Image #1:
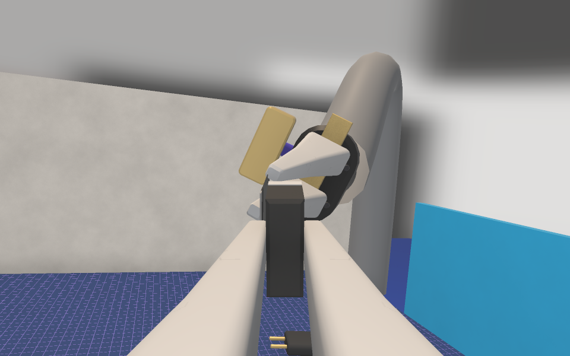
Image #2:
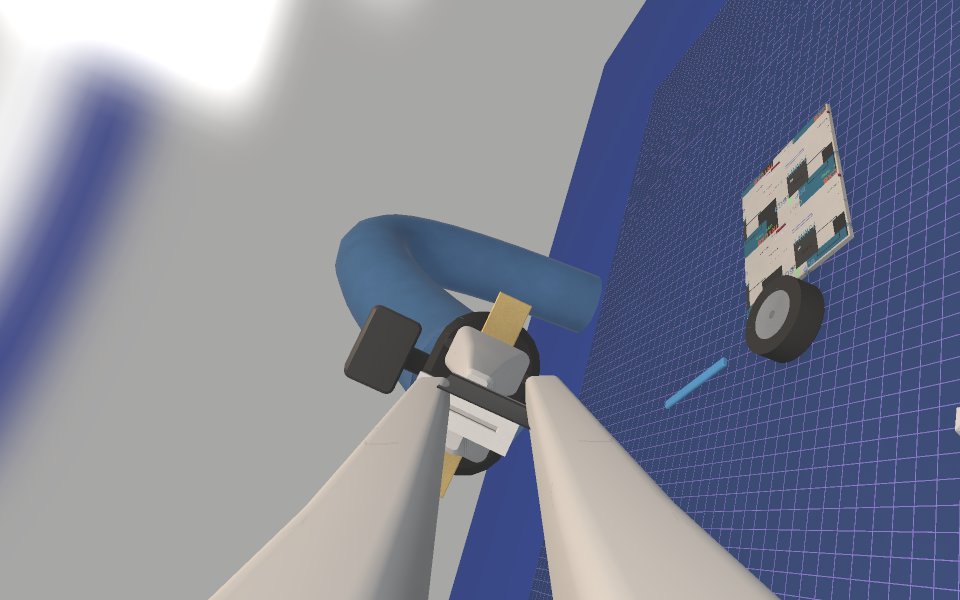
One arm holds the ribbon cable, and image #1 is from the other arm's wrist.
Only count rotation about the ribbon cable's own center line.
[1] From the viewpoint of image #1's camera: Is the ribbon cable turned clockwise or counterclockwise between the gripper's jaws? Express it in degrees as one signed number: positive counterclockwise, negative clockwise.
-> 25
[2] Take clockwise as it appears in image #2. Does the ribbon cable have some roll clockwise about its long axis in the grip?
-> yes
